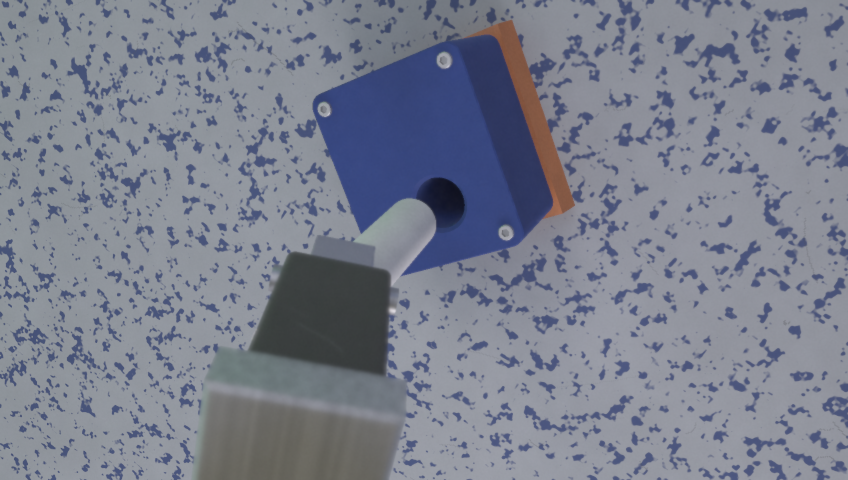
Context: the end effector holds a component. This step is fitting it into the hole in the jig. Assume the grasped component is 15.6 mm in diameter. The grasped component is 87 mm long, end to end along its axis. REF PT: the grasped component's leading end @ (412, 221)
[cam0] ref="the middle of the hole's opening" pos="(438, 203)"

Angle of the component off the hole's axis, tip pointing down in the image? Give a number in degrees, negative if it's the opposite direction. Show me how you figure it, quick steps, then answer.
Tip at (412, 221)
30 mm back along its center line: (379, 255)
If it were straight, that would be at (368, 251)
The difference has a component of 2.9 px down in the image
At about 3.45 px/mm, that's 2.9 / 3.45 = 0.8 mm
Its back end leans asin(0.8 / 30) = 2° that way, so its tip points up in the image
So: -2
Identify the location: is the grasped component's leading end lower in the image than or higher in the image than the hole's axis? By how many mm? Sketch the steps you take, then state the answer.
Tip at (412, 221), hole at (438, 203)
Gap along the axis ≈ 21.3 mm
Pushed straight in, it lands at (438, 204)
Its miss has a component of 0.4 px down in the image
Scale that way ≈ 2.88 px/mm
Offset = 0.4 / 2.88 = 0.1 mm
So: lower, 0.1 mm
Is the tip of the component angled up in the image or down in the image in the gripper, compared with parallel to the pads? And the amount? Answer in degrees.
0°
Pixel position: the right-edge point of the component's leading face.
(434, 223)
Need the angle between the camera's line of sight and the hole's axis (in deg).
27°
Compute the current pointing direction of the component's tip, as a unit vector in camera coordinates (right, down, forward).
[0.29, -0.33, 0.90]
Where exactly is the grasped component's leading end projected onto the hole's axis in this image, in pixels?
(413, 221)
